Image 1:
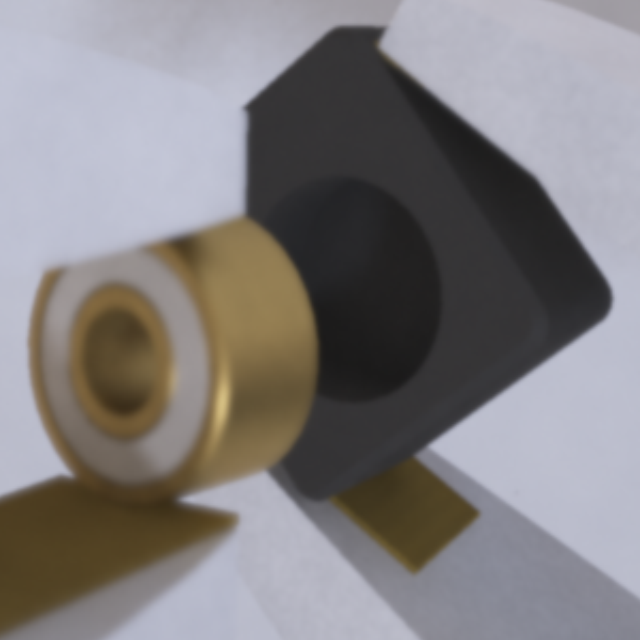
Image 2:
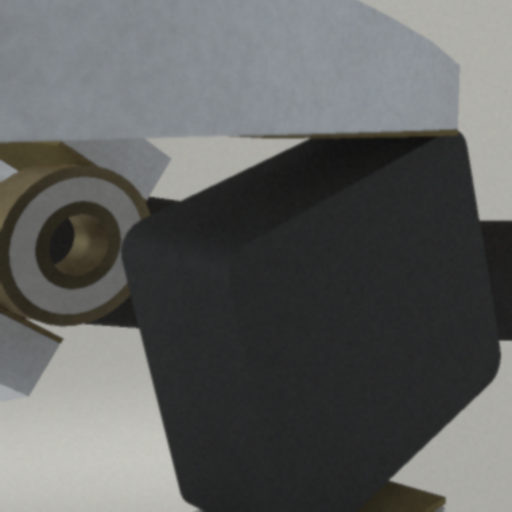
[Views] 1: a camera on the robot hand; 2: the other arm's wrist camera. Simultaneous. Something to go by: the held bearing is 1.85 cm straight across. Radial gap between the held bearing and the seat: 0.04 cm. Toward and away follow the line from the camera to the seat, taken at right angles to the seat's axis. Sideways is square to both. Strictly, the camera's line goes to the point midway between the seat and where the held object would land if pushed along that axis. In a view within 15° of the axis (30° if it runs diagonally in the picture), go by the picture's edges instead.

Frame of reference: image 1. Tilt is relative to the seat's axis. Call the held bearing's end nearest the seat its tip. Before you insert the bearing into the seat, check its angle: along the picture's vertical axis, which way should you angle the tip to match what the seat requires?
Up
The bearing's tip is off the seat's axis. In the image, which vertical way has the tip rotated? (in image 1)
Down
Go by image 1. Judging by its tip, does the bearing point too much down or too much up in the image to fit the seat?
down
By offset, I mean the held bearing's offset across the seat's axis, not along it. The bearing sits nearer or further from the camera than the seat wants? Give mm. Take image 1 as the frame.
Nearer, 5 mm.
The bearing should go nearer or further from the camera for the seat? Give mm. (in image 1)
Further, 5 mm.
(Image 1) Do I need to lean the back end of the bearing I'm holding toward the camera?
Yes.
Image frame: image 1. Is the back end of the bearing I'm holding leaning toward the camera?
No.
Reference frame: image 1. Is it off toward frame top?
No
